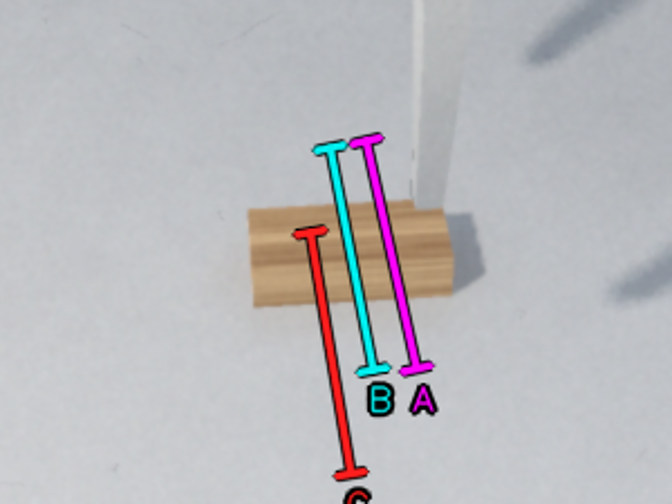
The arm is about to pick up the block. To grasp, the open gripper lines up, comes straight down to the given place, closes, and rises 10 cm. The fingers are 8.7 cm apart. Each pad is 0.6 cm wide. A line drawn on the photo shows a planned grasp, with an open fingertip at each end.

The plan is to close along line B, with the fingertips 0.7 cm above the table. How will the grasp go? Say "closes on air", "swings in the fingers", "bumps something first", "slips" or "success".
success
